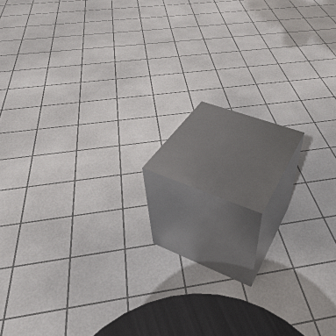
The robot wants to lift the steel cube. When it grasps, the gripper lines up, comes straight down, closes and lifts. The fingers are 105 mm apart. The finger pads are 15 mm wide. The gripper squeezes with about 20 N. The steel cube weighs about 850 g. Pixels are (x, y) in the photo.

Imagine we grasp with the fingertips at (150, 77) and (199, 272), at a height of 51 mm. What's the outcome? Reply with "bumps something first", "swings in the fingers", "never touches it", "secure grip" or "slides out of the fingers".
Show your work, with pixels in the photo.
Way in: clear.
Between the pads: nothing. They close 3 mm short of it.
Answer: never touches it
